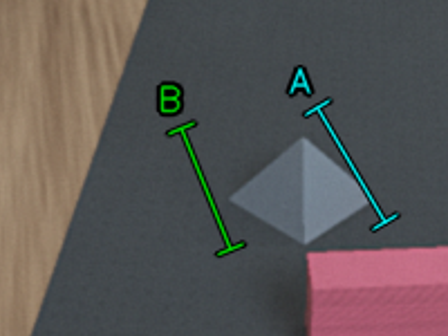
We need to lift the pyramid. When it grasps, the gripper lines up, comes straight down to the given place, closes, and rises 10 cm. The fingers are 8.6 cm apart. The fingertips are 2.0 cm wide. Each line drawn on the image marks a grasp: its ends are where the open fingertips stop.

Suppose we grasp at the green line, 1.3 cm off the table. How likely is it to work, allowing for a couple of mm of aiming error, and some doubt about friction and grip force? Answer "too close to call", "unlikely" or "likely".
unlikely
